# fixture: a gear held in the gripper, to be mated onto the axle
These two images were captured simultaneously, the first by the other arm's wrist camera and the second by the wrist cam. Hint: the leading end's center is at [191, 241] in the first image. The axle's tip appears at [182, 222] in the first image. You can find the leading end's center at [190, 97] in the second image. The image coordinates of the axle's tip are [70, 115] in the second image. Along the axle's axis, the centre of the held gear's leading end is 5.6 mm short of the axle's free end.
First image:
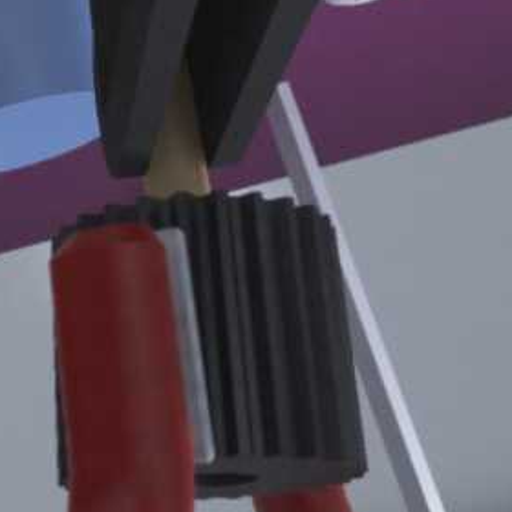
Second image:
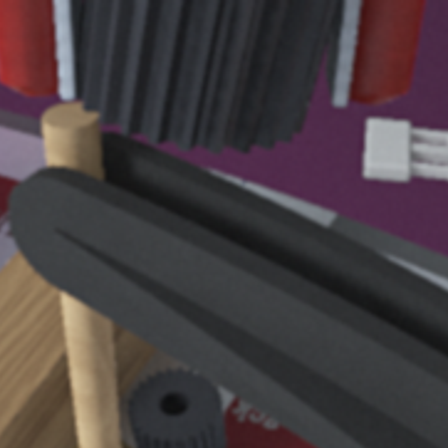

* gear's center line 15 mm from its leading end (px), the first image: [203, 400]
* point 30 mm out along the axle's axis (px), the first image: [230, 508]
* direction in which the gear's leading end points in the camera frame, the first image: [-0.02, -0.91, 0.41]
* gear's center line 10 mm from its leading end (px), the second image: [205, 19]
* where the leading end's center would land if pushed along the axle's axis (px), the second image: [189, 138]
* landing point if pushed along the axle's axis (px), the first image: [181, 185]

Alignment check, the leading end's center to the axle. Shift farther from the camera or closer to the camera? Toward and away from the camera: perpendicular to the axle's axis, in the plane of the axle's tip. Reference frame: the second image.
farther

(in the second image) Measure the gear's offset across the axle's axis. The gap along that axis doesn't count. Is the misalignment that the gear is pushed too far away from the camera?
No

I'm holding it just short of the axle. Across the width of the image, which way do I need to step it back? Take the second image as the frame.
To the left.

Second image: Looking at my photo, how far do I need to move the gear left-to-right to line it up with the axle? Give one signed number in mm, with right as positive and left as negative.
-14.2 mm

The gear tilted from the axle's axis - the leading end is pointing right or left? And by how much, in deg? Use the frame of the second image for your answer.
9° left

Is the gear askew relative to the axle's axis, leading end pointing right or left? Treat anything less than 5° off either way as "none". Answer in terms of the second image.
left

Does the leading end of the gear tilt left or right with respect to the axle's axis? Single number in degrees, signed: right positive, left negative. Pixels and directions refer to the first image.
+5

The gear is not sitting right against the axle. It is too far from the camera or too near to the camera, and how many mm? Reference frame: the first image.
Too near to the camera, by 15.9 mm.

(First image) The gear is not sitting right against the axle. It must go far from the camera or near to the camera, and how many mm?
Far from the camera, by 15.9 mm.
